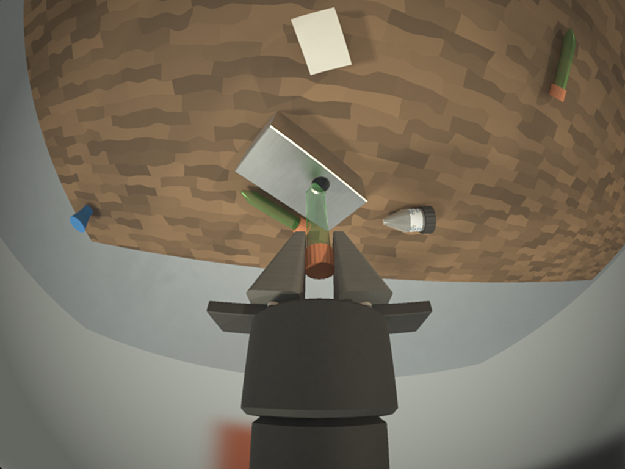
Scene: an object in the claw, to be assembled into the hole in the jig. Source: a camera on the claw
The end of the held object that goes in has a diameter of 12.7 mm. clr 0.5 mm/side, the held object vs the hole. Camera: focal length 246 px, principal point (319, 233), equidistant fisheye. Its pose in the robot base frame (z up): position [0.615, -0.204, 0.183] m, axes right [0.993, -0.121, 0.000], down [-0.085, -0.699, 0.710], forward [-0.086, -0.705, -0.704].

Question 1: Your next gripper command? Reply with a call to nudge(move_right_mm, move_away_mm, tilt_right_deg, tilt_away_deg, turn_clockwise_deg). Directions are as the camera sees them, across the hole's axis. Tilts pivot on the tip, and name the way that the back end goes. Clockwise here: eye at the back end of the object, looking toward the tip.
nudge(4.4, 2.0, -3, -1, 0)

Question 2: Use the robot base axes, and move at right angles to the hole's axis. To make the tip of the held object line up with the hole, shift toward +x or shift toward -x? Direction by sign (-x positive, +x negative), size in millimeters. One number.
-4.0

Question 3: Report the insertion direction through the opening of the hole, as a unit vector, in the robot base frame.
[0.00, 0.00, -1.00]

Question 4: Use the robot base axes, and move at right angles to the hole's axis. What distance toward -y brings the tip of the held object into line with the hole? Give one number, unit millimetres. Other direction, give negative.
2.6

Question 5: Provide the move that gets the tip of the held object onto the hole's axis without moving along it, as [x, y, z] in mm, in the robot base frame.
[4.0, -2.6, 0.0]
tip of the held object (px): (314, 184)
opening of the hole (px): (320, 185)
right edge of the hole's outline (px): (330, 185)
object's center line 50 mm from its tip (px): (317, 235)
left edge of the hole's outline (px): (311, 185)
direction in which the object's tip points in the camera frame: [-0.05, -0.73, 0.69]
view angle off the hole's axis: 34.1 deg
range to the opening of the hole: 18.0 cm
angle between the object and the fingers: 3.3 deg
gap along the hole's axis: 1.7 mm
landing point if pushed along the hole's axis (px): (314, 183)
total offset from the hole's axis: 4.8 mm
